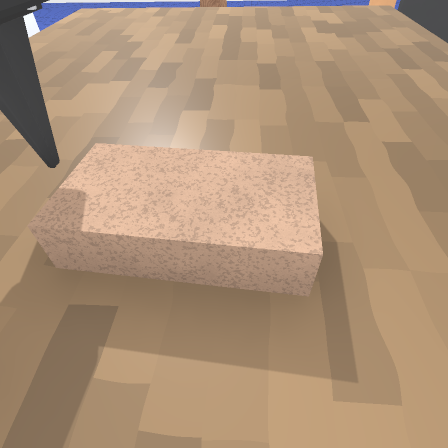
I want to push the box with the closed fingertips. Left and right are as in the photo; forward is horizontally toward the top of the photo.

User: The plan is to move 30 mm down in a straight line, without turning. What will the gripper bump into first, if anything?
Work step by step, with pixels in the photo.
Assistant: Path of the gripper's tip: (54, 165) to (70, 196)
Height above the table: 16 mm to -14 mm
After 16 mm, a finger hits the table at (67, 180).
Answer: The table
